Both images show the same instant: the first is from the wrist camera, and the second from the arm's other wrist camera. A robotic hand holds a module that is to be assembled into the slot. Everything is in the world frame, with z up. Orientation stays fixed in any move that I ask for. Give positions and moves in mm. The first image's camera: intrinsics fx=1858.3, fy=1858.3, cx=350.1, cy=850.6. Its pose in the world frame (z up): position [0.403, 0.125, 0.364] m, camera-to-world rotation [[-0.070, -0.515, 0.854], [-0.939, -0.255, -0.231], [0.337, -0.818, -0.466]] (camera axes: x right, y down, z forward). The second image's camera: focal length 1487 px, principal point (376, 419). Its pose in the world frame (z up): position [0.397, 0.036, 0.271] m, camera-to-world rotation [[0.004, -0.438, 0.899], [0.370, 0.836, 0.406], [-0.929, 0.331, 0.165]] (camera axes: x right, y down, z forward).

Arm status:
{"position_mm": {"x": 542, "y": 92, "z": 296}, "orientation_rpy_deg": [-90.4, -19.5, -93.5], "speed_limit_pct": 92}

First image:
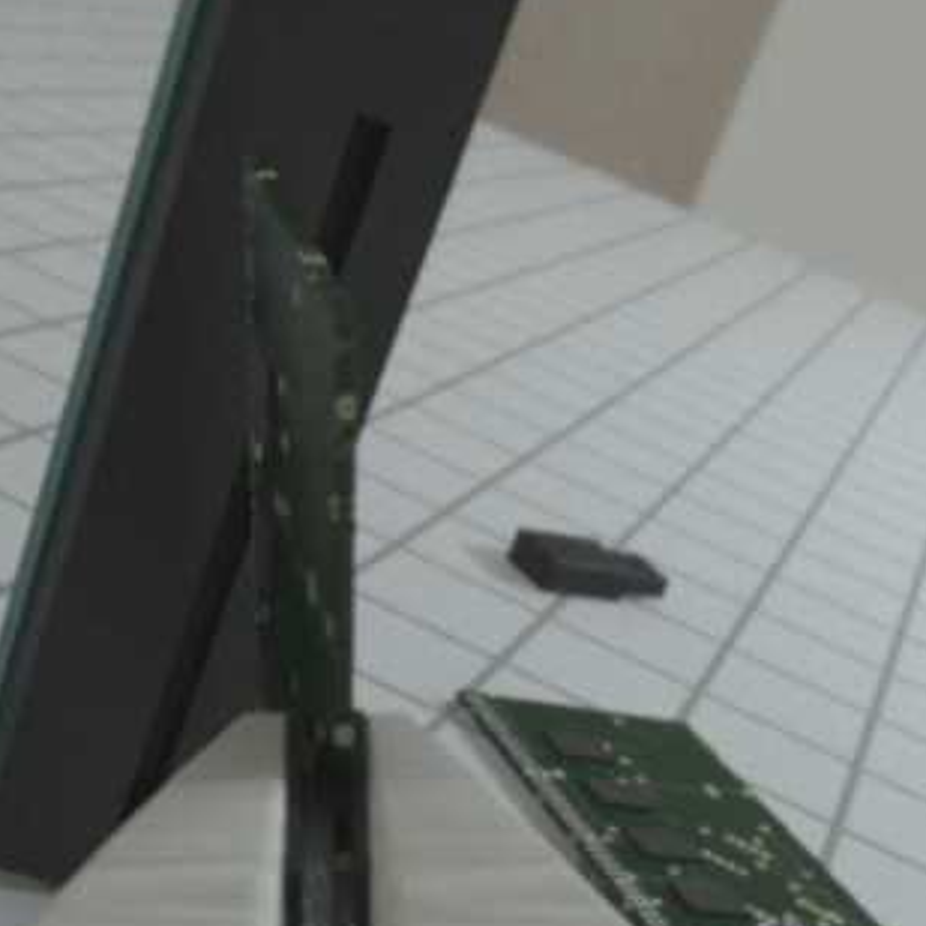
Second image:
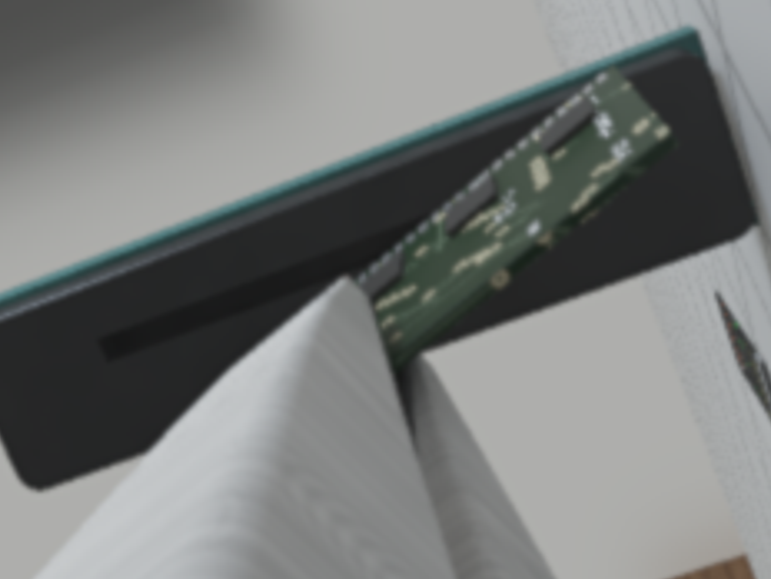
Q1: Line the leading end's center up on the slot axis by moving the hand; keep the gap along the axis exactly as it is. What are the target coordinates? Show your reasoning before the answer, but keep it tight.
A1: Now at {"x": 542, "y": 92, "z": 296}
Move by {"x": 0, "y": -1, "z": 0}
x: 542 + 0 = 542
y: 92 - 1 = 91
z: 296 + 0 = 296
=> {"x": 542, "y": 91, "z": 296}
